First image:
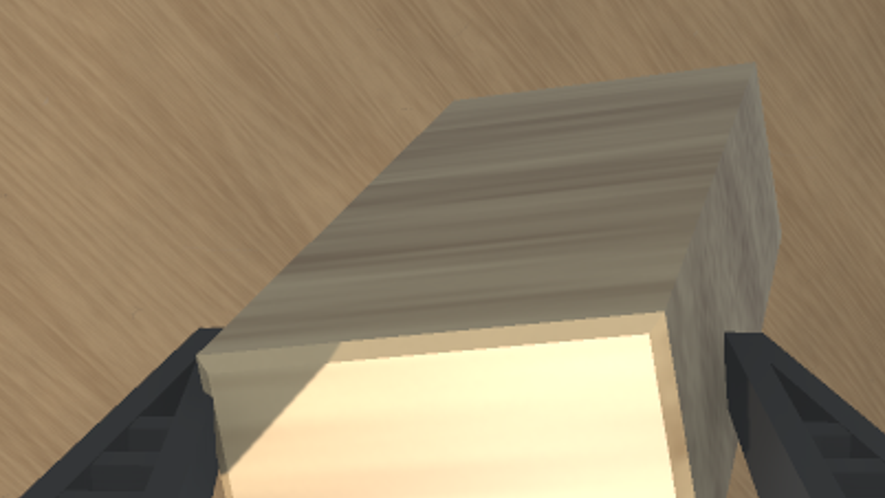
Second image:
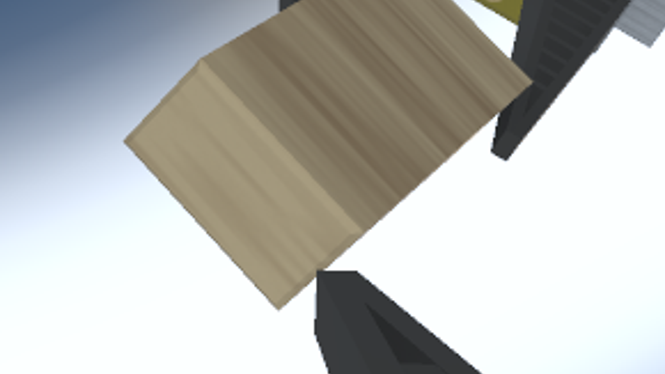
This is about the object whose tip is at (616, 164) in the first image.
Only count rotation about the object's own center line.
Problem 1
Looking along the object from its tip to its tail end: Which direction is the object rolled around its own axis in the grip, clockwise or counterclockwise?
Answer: Clockwise
